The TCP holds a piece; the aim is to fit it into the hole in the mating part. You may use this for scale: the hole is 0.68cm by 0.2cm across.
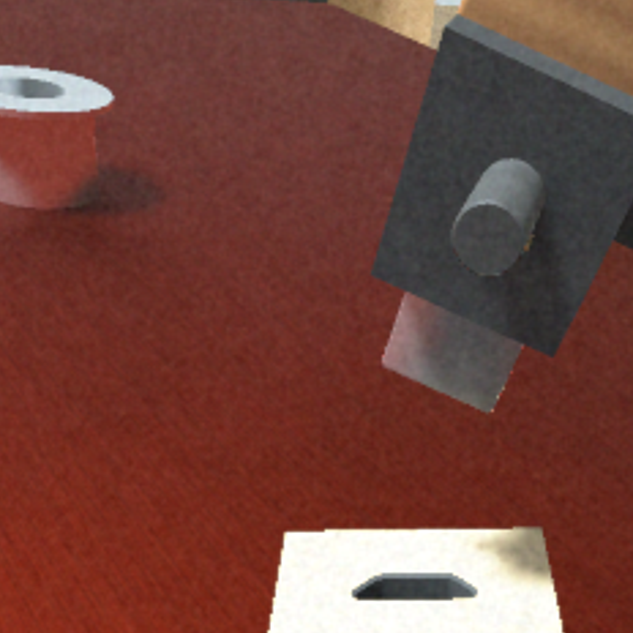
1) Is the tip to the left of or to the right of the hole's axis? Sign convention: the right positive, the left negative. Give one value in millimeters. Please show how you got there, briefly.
Tip at (438, 383), hole at (414, 586)
Gap along the axis ≈ 11.4 mm
Pushed straight in, it lands at (437, 561)
Its miss has a component of 22.8 px to the right
Scale that way ≈ 17.04 px/mm
Offset = 22.8 / 17.04 = 1.3 mm
=> 1.3
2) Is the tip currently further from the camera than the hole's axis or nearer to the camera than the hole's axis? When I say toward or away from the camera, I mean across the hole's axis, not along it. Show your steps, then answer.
Tip at (438, 383), hole at (414, 586)
Gap along the axis ≈ 11.4 mm
Pushed straight in, it lands at (437, 561)
Its miss has a component of 25.0 px further from the camera
Scale that way ≈ 10.59 px/mm
Offset = 25.0 / 10.59 = 2.4 mm
=> Further
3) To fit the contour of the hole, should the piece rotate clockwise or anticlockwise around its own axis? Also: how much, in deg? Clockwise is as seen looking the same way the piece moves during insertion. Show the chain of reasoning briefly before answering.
Across its tip, its midline runs from (385, 359) to (492, 407)
Matched to the hole, that would run from (382, 367) to (493, 399)
So it's rolled about 15° clockwise
=> Anticlockwise, 15 degrees
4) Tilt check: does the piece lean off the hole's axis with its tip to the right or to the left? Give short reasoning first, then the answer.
Tip at (438, 383)
10 mm back along its center line: (515, 191)
If it were straight, that would be at (440, 168)
The difference has a component of 74.5 px to the right
At about 23.3 px/mm, that's 74.5 / 23.3 = 3.2 mm
Its back end leans asin(3.2 / 10) = 19° that way, so its tip points to the left
=> Left
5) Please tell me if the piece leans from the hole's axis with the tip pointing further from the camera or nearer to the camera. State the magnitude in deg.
Further, 8 degrees
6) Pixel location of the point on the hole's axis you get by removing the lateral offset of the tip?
(412, 406)
